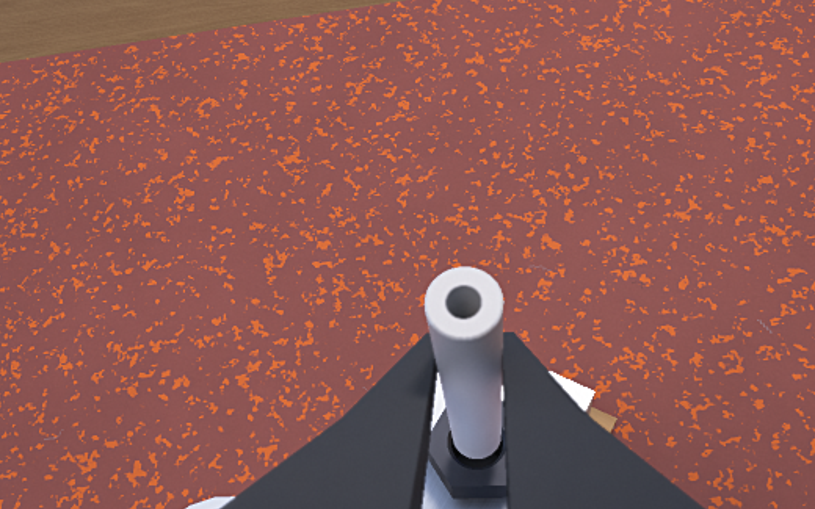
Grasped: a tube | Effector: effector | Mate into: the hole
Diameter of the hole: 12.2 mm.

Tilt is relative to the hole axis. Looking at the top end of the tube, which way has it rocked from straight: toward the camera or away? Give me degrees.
Toward the camera, 9°

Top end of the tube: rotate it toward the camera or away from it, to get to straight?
Away

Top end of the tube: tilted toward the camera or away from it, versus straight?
Toward

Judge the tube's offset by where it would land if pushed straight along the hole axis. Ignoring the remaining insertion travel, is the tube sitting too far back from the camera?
No.

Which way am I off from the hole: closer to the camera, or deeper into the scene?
Closer to the camera.
